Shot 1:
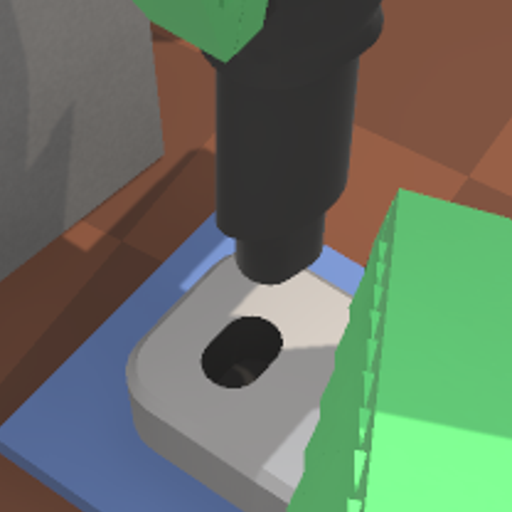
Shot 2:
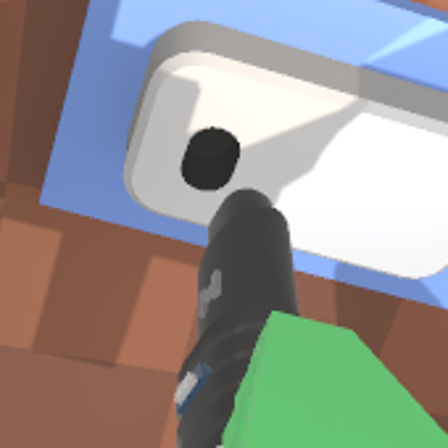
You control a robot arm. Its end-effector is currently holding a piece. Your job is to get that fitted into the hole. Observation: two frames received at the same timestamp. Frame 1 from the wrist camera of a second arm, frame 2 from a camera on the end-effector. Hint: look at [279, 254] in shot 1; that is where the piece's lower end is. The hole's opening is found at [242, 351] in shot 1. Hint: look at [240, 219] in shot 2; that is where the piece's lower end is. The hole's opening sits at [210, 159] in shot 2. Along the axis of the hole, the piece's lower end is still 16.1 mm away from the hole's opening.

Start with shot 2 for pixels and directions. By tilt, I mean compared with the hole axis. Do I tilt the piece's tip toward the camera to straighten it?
Yes.
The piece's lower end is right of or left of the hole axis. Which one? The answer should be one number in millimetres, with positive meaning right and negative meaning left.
4
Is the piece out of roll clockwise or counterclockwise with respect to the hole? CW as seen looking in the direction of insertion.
Clockwise
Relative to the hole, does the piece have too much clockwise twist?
Yes.
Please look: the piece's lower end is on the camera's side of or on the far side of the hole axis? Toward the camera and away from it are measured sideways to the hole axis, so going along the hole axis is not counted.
Camera's side
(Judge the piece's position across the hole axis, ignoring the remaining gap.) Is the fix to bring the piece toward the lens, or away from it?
Away from the lens, 2 mm.
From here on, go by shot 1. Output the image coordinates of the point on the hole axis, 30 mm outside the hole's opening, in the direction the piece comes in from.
[230, 164]
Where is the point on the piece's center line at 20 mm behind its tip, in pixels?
[287, 103]
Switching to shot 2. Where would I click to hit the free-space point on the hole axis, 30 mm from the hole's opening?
[207, 306]
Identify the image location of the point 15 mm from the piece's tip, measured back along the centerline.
[244, 291]
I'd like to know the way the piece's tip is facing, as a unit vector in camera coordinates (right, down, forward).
[-0.04, -0.62, 0.79]
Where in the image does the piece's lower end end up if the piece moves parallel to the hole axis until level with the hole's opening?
[239, 147]
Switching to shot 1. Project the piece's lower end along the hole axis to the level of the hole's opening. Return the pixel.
[281, 347]
